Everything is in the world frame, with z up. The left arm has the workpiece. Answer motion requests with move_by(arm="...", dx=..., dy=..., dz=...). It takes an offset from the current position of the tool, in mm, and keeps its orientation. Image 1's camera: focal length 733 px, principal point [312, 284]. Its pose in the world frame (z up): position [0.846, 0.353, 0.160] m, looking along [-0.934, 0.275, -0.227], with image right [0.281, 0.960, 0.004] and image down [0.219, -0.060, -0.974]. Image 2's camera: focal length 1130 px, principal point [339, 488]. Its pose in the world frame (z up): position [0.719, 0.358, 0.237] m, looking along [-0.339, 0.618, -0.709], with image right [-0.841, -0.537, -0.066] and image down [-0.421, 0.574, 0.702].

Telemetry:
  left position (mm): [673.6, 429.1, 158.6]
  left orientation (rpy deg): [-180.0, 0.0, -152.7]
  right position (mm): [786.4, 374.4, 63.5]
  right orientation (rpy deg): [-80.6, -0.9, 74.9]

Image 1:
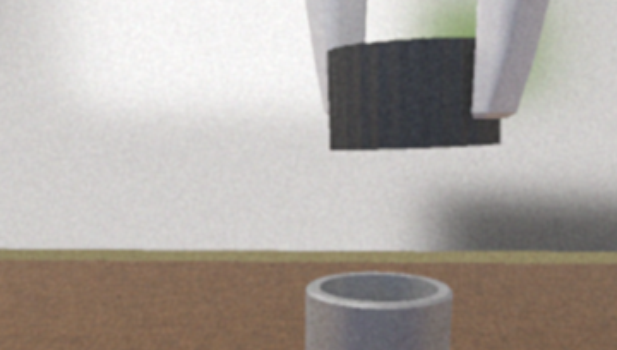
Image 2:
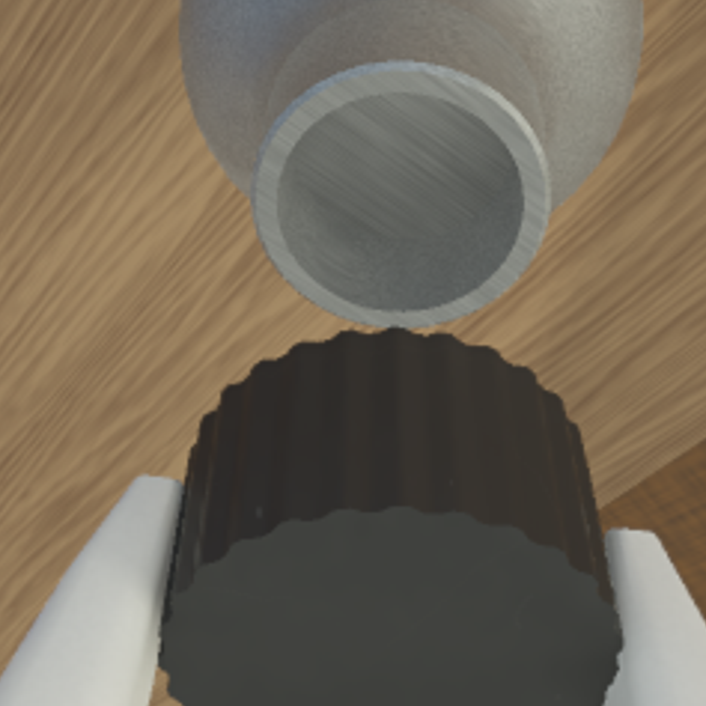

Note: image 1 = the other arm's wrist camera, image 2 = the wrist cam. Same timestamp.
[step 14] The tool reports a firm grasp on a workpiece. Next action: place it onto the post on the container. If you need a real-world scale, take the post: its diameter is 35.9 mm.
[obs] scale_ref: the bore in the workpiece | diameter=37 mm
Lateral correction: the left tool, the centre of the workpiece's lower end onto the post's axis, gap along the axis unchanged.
move_by(arm="left", dx=7.3, dy=-11.4, dz=0.0)
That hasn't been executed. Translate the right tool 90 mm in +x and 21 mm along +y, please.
move_by(arm="right", dx=90.0, dy=21.0, dz=0.0)
